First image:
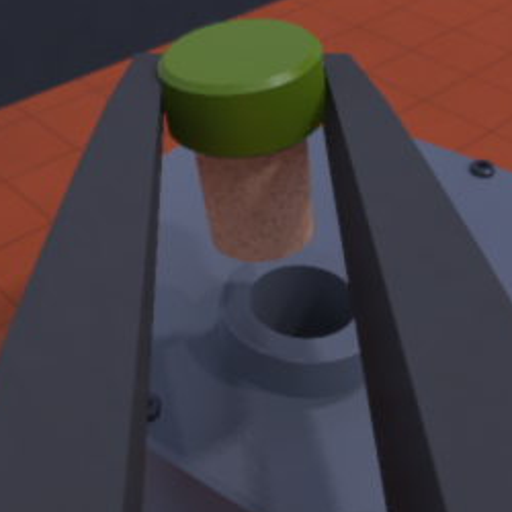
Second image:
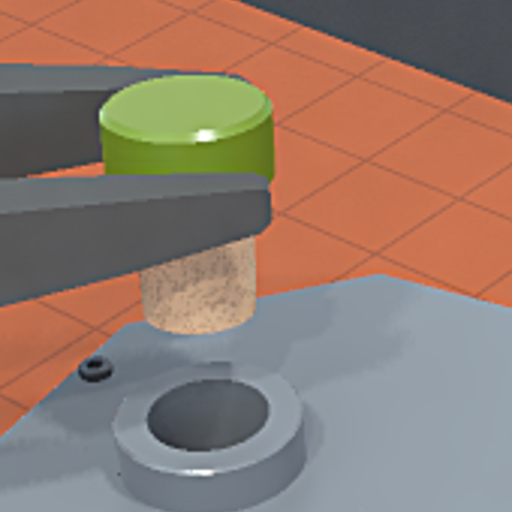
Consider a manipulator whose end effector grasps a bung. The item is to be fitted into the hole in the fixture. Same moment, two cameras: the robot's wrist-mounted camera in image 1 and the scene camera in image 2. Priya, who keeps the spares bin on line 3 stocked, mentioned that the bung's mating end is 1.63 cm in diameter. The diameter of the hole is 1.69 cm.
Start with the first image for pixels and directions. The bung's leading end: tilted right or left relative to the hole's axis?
Right

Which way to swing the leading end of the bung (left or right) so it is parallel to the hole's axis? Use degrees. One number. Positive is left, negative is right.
8

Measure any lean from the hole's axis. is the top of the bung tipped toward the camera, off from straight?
no

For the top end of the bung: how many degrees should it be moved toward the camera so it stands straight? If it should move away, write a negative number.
+2°
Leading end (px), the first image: (262, 230)
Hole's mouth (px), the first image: (302, 300)
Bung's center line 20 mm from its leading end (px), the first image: (246, 114)
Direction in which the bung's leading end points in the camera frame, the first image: [0.13, 0.89, 0.43]
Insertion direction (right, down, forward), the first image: [0.00, 0.88, 0.47]
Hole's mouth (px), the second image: (208, 414)
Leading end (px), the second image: (199, 308)
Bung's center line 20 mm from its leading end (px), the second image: (190, 174)
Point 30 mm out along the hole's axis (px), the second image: (185, 230)
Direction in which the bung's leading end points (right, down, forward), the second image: [0.01, 0.90, 0.43]
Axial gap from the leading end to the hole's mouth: 13.0 mm
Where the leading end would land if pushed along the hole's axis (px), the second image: (209, 386)
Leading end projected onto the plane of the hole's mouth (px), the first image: (259, 297)
